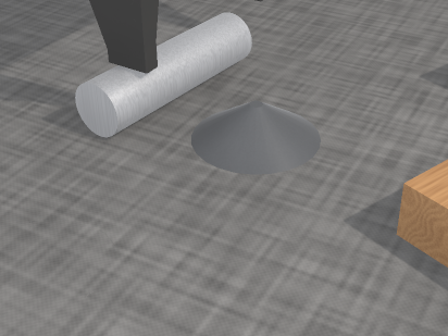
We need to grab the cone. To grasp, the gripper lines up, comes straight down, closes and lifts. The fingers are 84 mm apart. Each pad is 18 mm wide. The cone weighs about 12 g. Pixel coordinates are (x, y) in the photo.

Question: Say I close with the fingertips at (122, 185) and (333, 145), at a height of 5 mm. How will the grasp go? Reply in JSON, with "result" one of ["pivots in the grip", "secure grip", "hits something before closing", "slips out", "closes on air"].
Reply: {"result": "slips out"}
